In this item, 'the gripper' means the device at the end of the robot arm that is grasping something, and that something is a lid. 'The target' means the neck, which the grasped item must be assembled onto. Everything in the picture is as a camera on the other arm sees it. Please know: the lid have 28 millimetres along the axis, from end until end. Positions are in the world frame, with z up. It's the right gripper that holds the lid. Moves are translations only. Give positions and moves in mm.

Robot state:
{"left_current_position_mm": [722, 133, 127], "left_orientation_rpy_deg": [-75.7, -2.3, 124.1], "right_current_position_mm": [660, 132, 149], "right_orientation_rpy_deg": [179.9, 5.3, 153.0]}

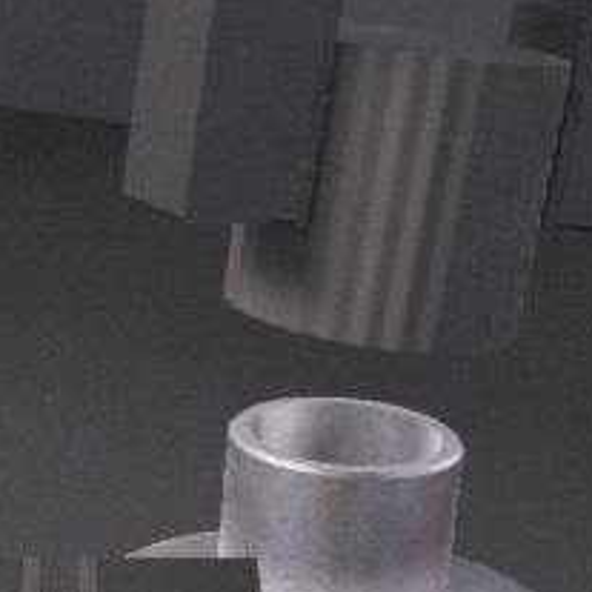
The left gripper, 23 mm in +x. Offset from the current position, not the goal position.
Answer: [23, 0, 0]
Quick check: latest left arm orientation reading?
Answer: [-75.7, -2.3, 124.1]
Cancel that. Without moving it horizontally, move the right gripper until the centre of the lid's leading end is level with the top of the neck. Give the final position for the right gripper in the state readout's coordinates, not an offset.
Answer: [660, 132, 132]
